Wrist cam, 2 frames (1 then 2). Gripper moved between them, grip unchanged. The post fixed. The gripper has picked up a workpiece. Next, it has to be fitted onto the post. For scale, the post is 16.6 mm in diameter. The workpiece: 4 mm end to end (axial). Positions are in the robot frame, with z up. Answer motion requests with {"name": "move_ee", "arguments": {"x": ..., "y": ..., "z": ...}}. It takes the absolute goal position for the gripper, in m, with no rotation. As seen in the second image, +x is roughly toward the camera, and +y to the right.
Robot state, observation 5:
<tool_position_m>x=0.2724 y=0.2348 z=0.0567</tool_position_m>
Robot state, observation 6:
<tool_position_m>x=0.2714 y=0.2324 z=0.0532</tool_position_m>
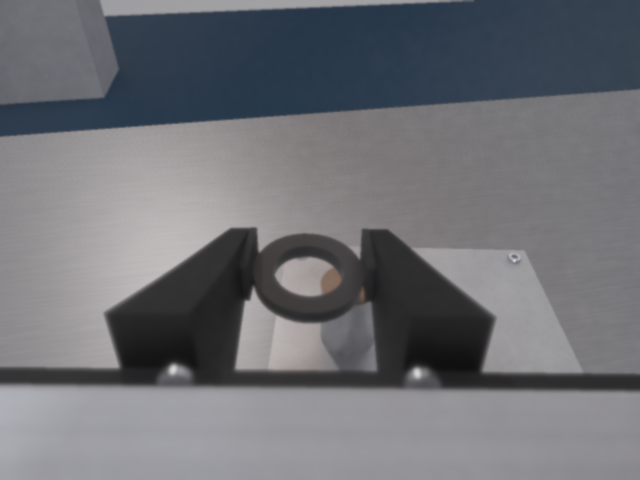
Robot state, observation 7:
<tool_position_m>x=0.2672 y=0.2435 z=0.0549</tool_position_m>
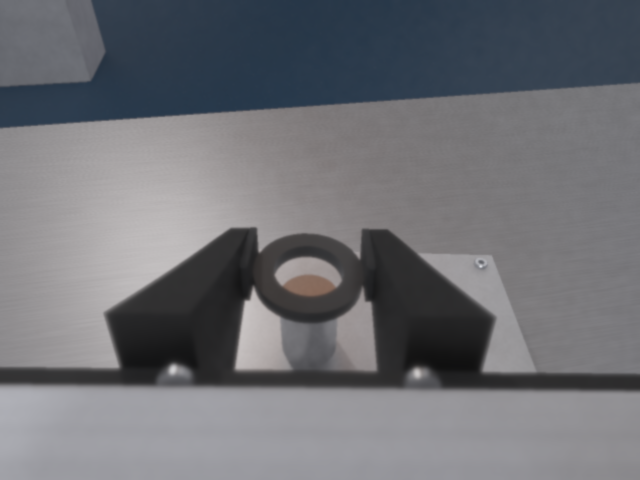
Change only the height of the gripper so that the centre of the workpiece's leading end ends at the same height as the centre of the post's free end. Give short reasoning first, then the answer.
Now at x=0.2672 y=0.2435 z=0.0549
Move by x=0.0000 y=0.0000 z=-0.0109
x: 0.2672 + 0.0000 = 0.2672
y: 0.2435 + 0.0000 = 0.2435
z: 0.0549 - 0.0109 = 0.0440
=> {"name": "move_ee", "arguments": {"x": 0.2672, "y": 0.2435, "z": 0.0440}}
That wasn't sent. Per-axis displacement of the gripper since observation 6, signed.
x=-0.0042 y=0.0111 z=0.0017
